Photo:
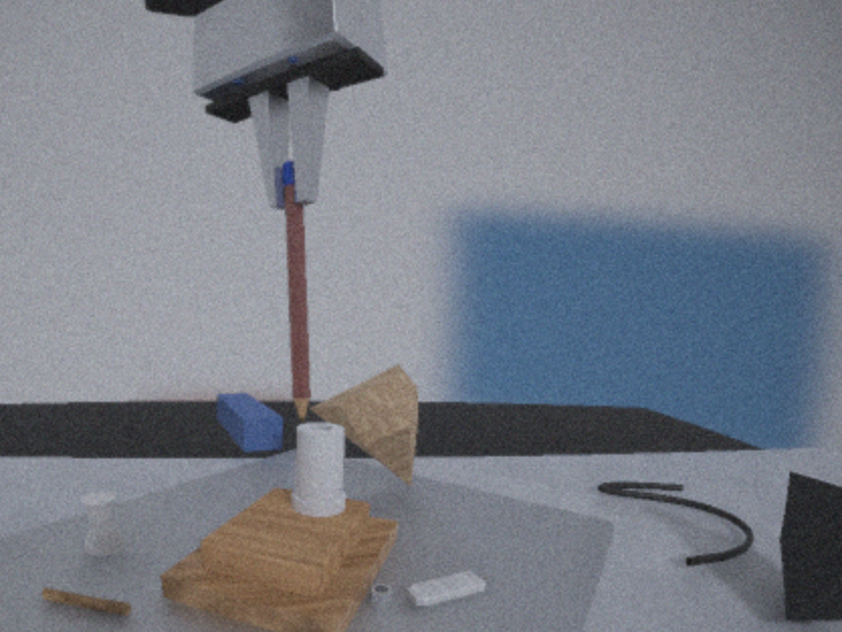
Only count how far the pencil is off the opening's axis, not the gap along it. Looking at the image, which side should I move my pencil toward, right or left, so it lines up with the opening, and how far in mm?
Right, 9.4 mm
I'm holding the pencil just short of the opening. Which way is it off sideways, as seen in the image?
Left.
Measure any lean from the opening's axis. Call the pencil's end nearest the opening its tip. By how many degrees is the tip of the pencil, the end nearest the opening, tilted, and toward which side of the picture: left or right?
3° to the right
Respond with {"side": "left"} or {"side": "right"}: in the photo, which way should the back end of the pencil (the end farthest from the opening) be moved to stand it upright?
{"side": "right"}
